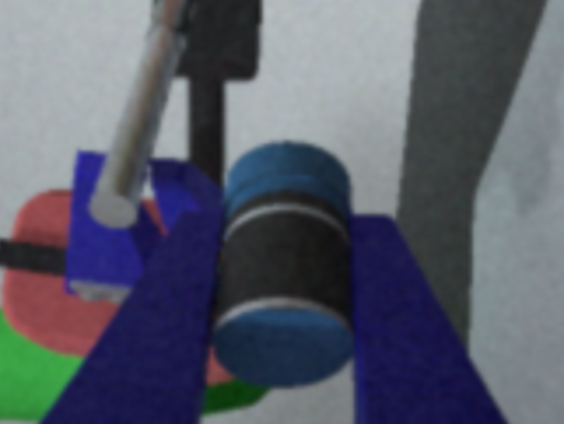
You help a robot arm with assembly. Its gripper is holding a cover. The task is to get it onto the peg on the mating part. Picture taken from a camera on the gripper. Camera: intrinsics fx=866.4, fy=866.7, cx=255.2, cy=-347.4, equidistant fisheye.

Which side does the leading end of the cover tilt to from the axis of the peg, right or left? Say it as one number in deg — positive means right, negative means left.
0.0
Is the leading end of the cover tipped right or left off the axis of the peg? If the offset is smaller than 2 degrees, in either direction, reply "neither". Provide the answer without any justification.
neither
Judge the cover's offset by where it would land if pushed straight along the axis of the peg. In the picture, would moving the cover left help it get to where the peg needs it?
Yes
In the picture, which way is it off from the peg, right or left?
right
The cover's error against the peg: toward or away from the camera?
Toward
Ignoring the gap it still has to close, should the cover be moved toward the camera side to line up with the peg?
No
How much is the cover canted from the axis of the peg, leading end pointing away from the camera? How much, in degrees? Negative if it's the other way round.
0.0
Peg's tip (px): (112, 211)
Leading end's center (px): (288, 187)
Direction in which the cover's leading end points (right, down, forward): [0.05, -0.07, 1.00]
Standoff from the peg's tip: 0 mm
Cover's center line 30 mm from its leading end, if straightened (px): (283, 323)
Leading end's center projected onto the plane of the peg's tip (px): (288, 186)
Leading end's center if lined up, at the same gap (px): (112, 211)
